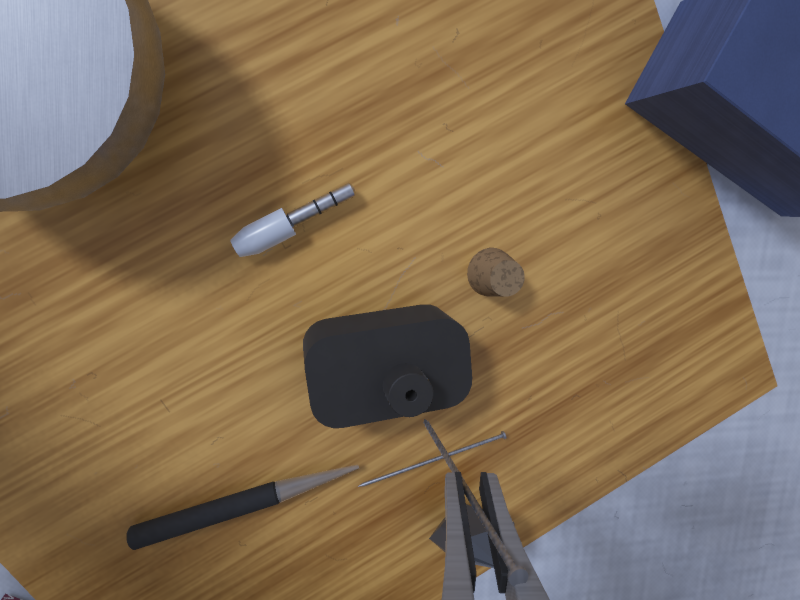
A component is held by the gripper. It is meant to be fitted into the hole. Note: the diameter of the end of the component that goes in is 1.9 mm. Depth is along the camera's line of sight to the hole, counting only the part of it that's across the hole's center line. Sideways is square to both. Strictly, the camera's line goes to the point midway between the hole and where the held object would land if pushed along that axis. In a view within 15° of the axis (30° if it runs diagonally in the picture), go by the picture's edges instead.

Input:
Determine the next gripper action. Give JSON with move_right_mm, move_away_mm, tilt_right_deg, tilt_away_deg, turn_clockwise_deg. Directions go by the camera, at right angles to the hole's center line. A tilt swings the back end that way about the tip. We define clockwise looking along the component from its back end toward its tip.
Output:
{"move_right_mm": 0.4, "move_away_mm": -0.7, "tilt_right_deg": 0, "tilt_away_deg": 0, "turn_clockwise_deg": 0}
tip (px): (424, 419)
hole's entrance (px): (411, 395)
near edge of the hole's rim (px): (408, 391)
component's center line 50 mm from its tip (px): (473, 501)
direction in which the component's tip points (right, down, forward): [-0.20, -0.19, 0.96]
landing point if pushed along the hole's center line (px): (411, 397)
